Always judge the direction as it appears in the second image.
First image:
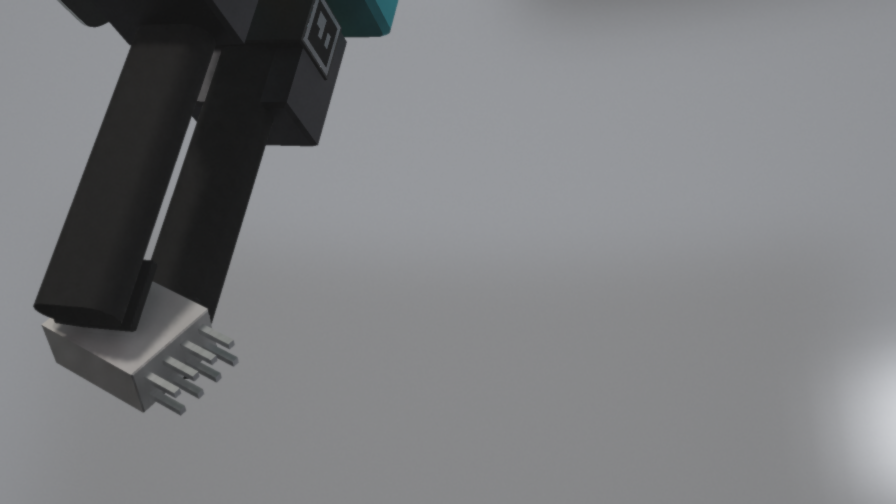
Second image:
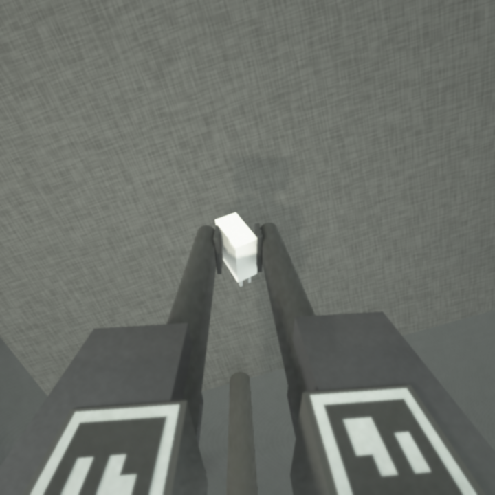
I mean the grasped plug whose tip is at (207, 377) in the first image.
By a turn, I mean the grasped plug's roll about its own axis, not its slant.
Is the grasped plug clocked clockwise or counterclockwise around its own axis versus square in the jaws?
Counterclockwise

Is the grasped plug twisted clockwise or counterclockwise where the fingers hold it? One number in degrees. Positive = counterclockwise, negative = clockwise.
26
